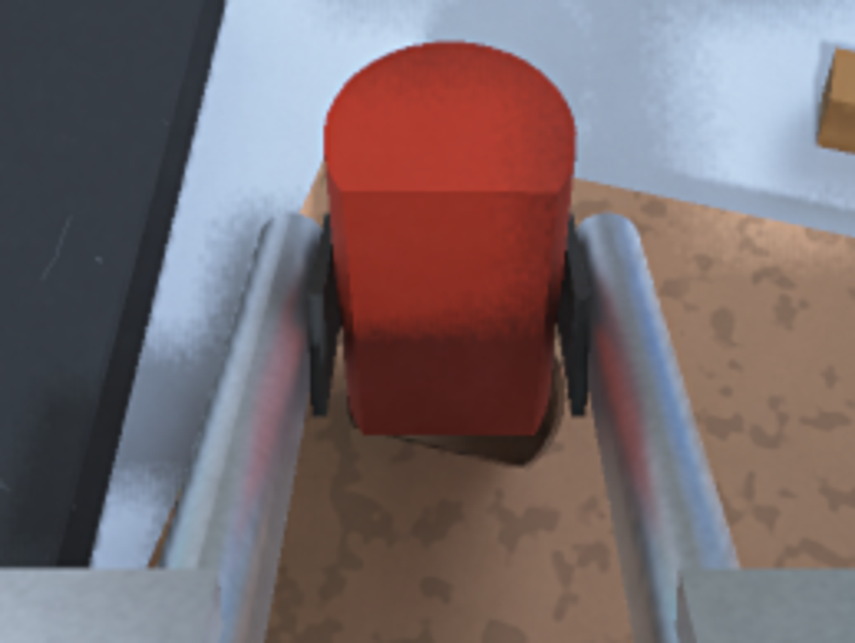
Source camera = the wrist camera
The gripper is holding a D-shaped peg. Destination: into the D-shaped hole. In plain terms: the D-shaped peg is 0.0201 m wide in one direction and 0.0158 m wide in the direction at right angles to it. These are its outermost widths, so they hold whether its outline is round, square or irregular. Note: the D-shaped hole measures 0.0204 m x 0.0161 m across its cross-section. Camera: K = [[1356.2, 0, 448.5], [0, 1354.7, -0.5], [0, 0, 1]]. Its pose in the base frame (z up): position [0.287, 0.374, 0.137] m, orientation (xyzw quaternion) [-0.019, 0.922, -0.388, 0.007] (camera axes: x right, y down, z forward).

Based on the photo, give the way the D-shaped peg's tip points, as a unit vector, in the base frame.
[0.00, -0.01, -1.00]
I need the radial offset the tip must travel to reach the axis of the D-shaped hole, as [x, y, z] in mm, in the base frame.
[-0.8, -0.3, 0.0]
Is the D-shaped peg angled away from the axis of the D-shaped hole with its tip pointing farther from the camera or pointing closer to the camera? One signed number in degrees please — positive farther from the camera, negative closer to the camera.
1
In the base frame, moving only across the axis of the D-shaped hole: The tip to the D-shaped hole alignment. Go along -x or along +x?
-x
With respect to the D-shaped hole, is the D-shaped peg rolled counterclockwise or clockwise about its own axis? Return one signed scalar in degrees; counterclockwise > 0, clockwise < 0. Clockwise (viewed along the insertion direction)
15
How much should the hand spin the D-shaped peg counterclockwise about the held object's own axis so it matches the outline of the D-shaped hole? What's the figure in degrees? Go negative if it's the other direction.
-15
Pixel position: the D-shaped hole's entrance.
(456, 389)
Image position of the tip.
(448, 381)
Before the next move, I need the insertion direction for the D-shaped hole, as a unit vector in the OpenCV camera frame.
[0.00, 0.72, 0.70]
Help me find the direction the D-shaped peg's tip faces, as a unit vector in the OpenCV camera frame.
[0.00, 0.71, 0.71]
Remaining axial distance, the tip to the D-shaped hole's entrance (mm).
2 mm
